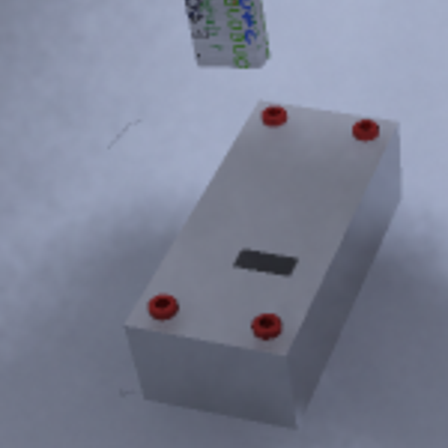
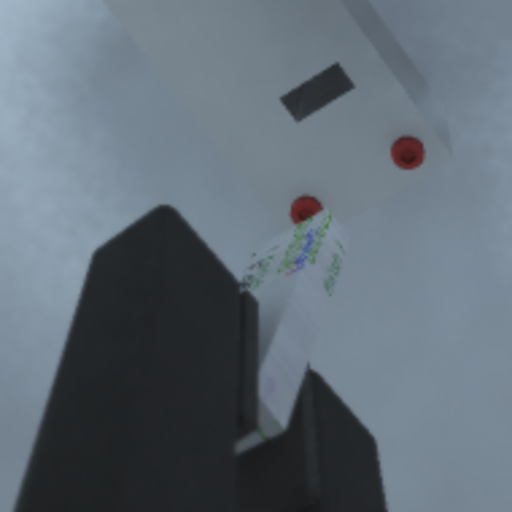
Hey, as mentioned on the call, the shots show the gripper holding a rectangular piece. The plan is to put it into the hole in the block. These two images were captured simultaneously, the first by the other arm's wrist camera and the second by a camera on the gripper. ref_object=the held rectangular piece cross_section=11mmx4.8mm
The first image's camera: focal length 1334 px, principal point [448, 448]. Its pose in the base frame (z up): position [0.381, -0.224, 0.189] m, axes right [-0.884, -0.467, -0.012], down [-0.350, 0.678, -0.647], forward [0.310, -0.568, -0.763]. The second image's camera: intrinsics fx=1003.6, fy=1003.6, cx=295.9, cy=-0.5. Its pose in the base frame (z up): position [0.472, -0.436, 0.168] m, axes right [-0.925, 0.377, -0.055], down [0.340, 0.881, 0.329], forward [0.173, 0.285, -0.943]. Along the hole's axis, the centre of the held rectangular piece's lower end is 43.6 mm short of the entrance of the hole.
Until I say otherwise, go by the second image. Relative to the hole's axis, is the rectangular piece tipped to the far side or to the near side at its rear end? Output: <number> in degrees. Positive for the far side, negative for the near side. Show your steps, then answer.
Tip at [302, 244]
20 mm back along its center line: [260, 340]
If it were straight, that would be at [292, 354]
The difference has a component of 9.5 px to the near side
At about 8.18 px/mm, that's 9.5 / 8.18 = 1.2 mm
Its rear end leans asin(1.2 / 20) = 3° that way, so its tip points to the far side
Answer: -3
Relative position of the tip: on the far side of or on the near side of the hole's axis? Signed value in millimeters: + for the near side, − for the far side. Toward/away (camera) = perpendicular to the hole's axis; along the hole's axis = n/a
-0.1
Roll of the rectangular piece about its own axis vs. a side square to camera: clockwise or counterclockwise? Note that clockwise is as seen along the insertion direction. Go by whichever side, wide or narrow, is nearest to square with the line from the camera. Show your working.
Across its tip, its midline runs from [290, 228] to [313, 260]
Square to the camera, that would run from [284, 236] to [320, 252]
So it's rolled about 33° clockwise
Answer: Clockwise
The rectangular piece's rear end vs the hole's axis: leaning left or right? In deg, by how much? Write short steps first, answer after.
Tip at [302, 244]
20 mm back along its center line: [260, 340]
If it were straight, that would be at [292, 354]
The difference has a component of 32.9 px left
At about 9.88 px/mm, that's 32.9 / 9.88 = 3.3 mm
Its rear end leans asin(3.3 / 20) = 9° that way, so its tip points right
Answer: 9 degrees left
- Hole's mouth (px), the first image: [265, 262]
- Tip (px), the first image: [234, 61]
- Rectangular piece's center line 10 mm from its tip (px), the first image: [223, 1]
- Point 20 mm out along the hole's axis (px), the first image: [252, 177]
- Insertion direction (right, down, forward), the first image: [0.01, 0.65, 0.76]
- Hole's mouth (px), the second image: [317, 92]
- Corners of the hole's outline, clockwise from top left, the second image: [278, 98], [337, 61], [356, 87], [297, 123]
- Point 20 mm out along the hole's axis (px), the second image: [312, 151]
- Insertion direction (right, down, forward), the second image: [0.06, -0.33, 0.94]
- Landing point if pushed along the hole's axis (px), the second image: [315, 93]
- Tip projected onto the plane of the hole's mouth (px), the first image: [265, 262]
